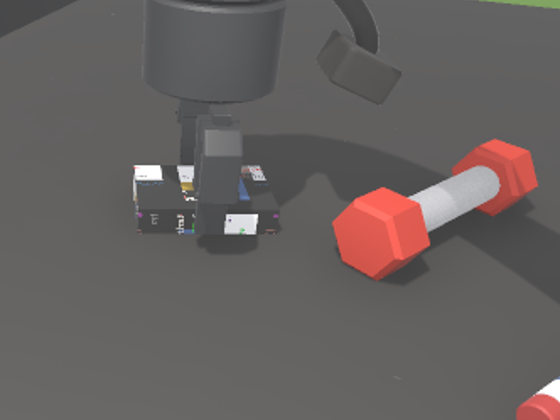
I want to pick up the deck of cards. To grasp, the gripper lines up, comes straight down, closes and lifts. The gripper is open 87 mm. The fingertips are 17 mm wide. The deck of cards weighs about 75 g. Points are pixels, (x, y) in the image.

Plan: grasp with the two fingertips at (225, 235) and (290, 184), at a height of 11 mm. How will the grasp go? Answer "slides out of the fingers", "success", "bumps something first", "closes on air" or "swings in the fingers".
slides out of the fingers
